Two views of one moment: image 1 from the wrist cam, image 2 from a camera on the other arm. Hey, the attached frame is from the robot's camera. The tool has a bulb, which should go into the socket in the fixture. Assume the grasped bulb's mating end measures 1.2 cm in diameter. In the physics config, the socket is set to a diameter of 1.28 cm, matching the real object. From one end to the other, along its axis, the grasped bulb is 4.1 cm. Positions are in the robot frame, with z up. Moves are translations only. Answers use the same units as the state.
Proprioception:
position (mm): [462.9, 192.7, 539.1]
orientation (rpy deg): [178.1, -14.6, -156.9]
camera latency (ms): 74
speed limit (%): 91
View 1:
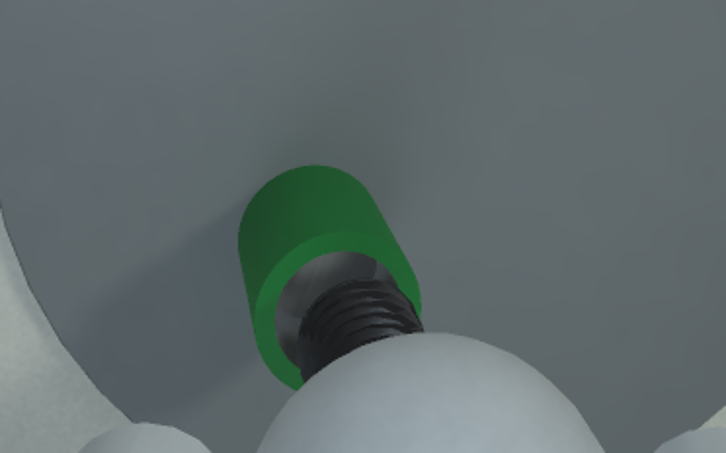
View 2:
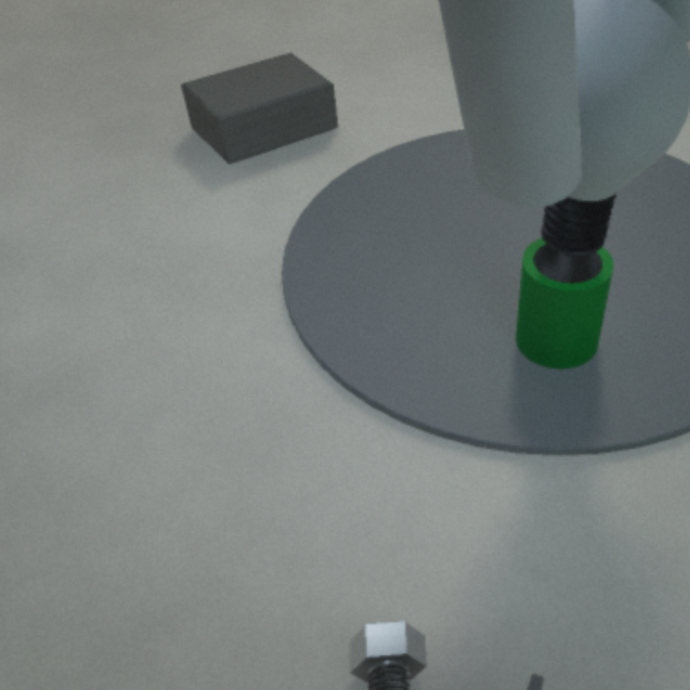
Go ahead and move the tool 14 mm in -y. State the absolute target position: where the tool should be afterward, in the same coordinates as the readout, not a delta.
[462.9, 178.7, 539.1]
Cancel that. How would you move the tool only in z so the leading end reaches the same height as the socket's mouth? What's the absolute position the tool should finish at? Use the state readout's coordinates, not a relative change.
[462.9, 192.7, 534.4]
